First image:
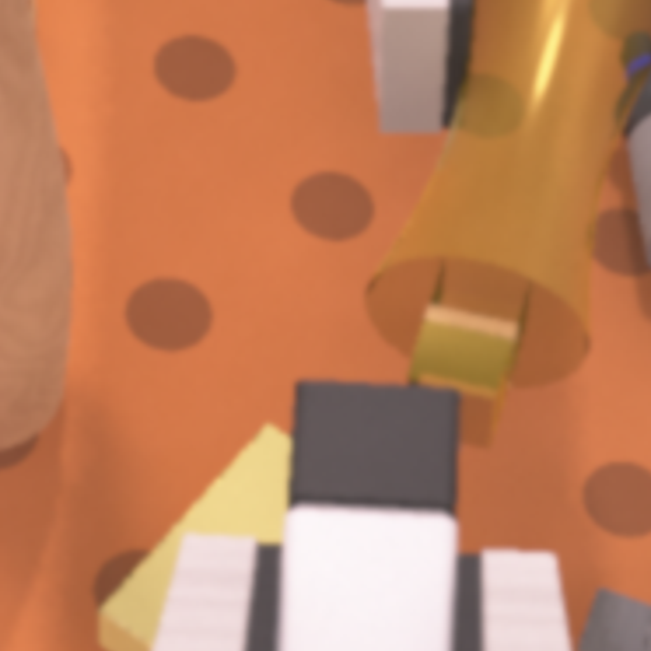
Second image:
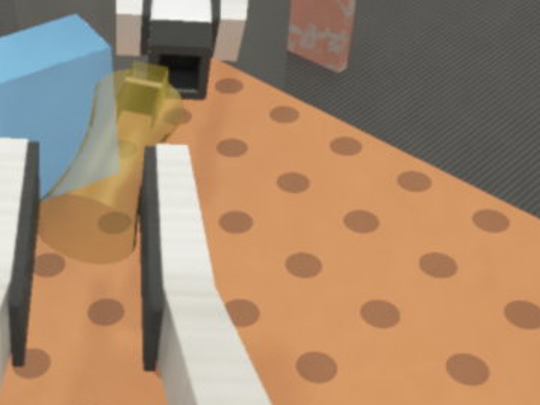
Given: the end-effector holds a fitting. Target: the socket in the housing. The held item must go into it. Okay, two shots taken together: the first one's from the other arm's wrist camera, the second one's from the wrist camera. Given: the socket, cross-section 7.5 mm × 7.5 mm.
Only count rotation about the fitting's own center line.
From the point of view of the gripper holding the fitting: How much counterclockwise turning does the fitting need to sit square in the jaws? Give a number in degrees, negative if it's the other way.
0

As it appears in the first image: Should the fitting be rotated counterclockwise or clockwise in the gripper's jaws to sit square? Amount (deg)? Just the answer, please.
0 degrees
